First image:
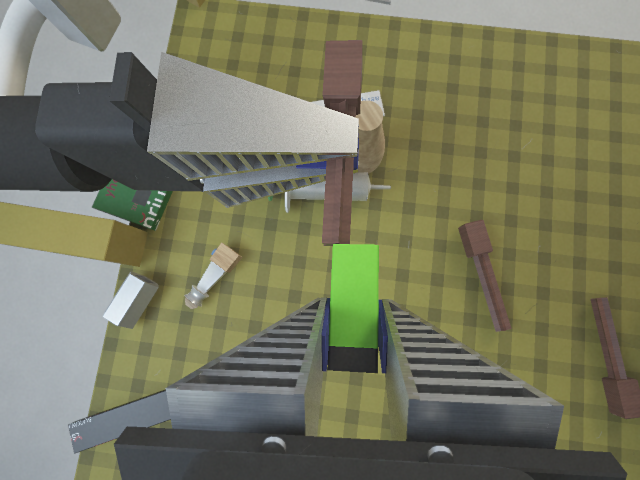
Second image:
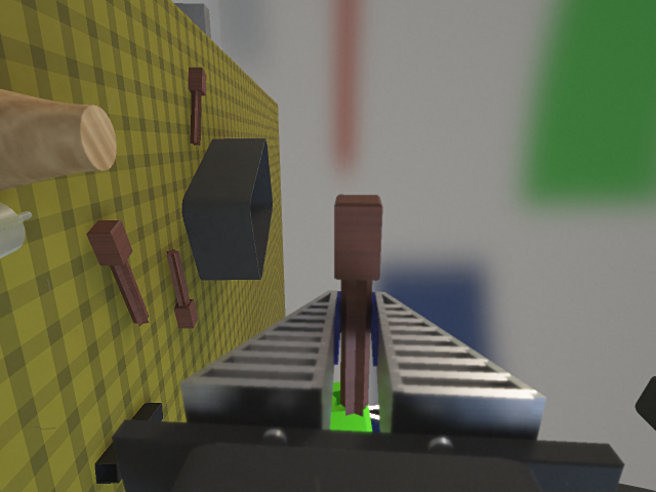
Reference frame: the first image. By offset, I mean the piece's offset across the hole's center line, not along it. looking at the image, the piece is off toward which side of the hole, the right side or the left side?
the left side
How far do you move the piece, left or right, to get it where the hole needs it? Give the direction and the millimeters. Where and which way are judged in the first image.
8.9 mm right
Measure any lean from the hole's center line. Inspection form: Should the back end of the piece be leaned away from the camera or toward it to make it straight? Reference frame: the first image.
The back end should be leaned 8° away from the camera.
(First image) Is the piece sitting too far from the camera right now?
No
